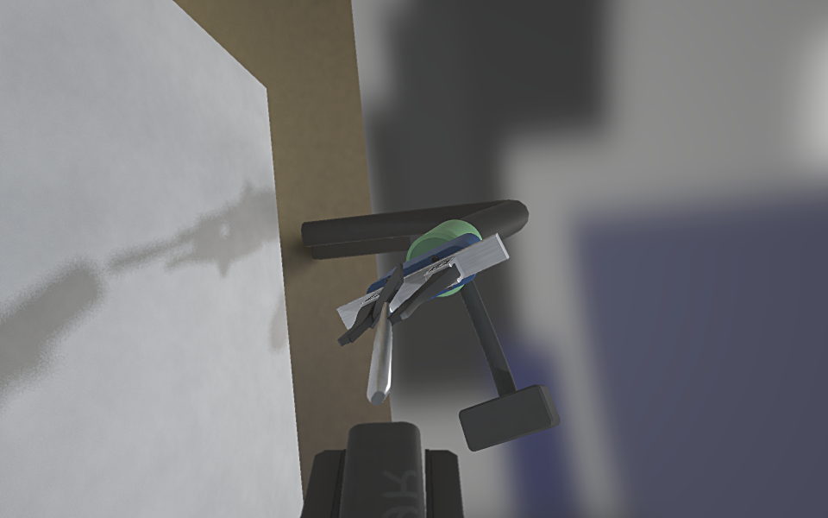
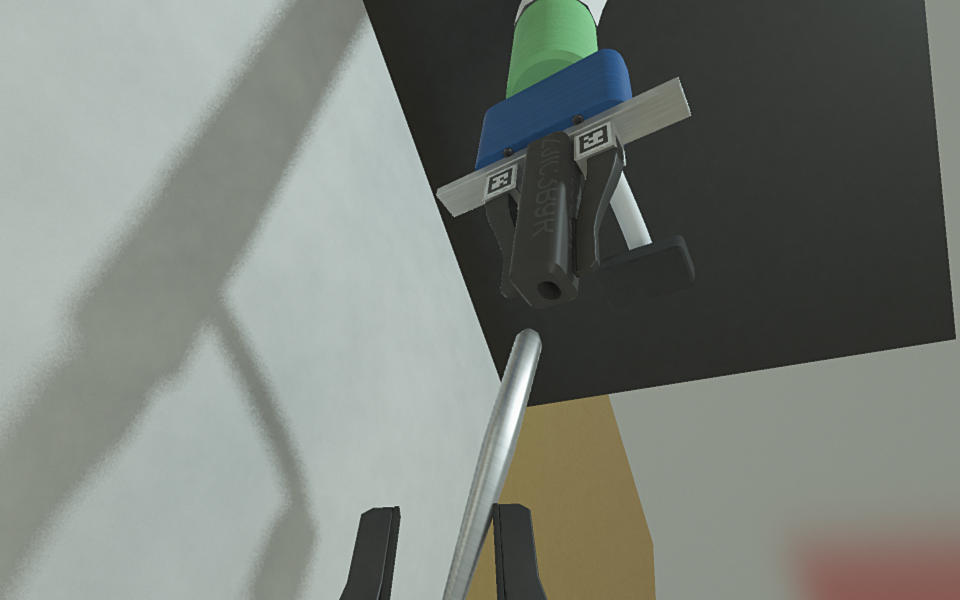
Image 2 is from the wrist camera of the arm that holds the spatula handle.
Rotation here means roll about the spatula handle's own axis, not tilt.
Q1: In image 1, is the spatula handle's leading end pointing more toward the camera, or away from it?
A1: Toward
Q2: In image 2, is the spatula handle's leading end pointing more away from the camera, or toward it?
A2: Away
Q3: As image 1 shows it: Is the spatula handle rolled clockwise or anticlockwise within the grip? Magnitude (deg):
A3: Anticlockwise, 28°
